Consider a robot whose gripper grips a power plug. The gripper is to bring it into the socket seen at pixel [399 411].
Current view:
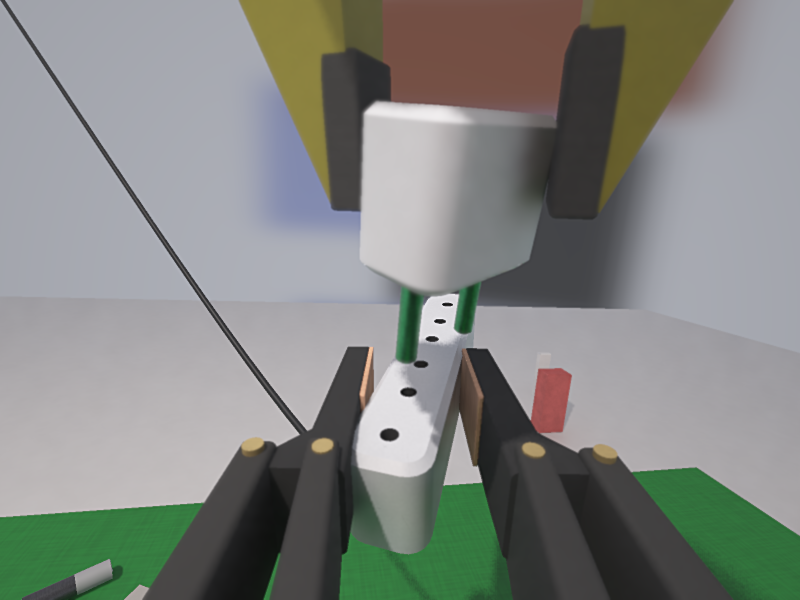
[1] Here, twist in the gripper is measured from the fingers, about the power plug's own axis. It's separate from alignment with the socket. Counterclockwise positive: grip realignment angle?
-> +29°
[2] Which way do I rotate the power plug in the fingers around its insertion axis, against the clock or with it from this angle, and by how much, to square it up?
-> Against the clock, 29°
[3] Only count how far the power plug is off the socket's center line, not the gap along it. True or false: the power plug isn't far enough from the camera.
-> True
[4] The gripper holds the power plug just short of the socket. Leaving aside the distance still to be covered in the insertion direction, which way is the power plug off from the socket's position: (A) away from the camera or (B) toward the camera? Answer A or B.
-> B
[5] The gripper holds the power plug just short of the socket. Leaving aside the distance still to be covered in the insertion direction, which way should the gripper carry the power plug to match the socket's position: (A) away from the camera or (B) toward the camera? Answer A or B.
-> A
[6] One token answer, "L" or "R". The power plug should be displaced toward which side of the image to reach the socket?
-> L
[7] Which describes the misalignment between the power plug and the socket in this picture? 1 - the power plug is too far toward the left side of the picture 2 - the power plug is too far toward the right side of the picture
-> 2
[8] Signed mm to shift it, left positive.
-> 8.8 mm
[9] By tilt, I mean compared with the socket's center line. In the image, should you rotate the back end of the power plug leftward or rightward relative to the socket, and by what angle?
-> Leftward, 5°
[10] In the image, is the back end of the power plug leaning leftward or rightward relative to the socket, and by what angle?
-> Rightward, 5°
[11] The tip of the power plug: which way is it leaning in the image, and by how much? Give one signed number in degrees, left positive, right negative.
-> 5°
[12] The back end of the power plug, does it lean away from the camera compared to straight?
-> No
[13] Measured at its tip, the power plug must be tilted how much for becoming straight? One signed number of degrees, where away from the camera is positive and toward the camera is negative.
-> -5°
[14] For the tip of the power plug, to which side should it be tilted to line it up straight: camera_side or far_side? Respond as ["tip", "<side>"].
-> ["tip", "camera_side"]
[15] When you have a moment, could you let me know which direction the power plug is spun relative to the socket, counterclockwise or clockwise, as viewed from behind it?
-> Clockwise
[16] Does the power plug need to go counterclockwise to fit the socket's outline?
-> Yes
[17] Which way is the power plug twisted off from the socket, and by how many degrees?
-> Clockwise, 30°
